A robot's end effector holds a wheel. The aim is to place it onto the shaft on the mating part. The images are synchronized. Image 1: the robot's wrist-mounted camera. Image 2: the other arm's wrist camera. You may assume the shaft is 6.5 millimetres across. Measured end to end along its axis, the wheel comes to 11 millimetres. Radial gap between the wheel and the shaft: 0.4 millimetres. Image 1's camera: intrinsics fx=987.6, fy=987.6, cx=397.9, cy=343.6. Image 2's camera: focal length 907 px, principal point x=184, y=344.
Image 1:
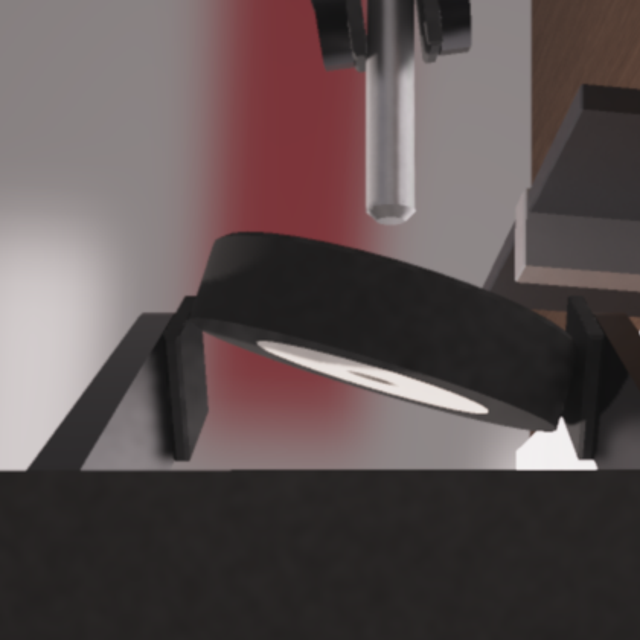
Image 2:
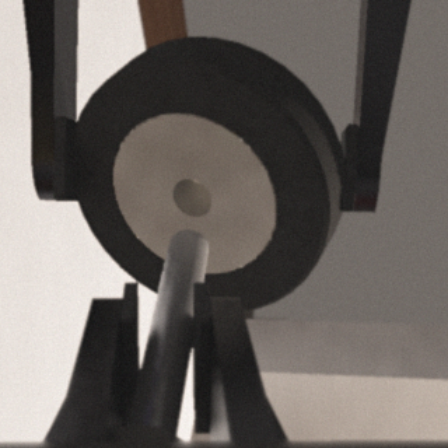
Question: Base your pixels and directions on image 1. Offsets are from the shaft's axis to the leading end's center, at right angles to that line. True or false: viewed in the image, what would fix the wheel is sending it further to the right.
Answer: False

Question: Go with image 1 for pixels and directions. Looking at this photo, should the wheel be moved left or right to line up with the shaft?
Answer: It should be moved left.

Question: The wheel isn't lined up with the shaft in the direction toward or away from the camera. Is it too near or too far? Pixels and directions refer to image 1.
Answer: Too near

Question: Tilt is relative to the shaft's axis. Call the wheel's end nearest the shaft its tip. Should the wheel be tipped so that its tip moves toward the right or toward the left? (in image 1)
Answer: Its tip should move toward the left.

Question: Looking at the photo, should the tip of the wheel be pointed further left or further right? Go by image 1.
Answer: It should be pointed further left.
